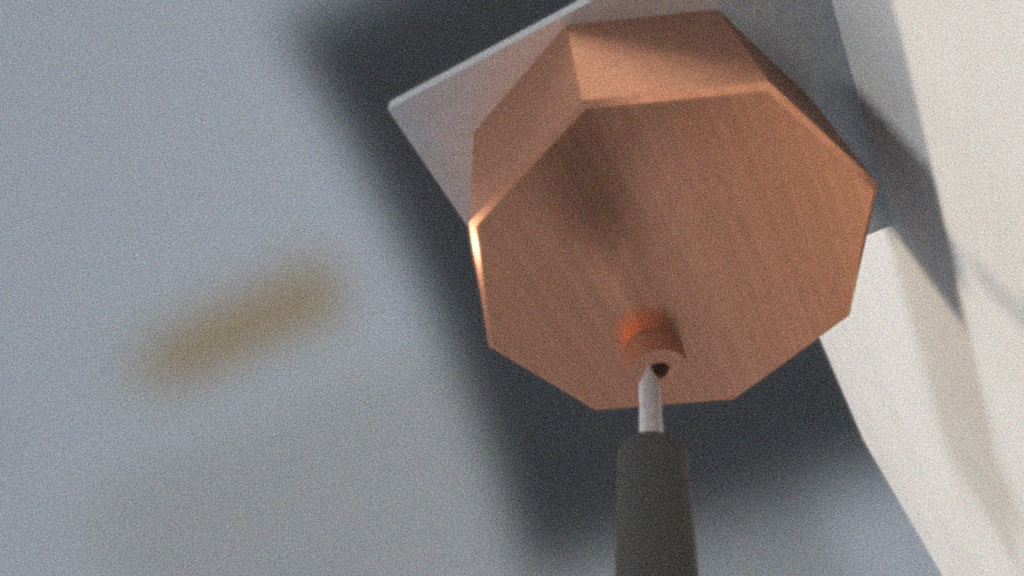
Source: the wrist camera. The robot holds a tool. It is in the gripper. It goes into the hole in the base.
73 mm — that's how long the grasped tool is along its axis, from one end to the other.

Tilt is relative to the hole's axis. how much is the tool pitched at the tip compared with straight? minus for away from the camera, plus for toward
-9°
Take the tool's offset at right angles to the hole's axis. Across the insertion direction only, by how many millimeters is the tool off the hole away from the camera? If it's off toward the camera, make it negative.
-4 mm
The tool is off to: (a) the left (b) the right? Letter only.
a
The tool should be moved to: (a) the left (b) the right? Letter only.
b
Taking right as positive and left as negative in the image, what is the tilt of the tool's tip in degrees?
6°
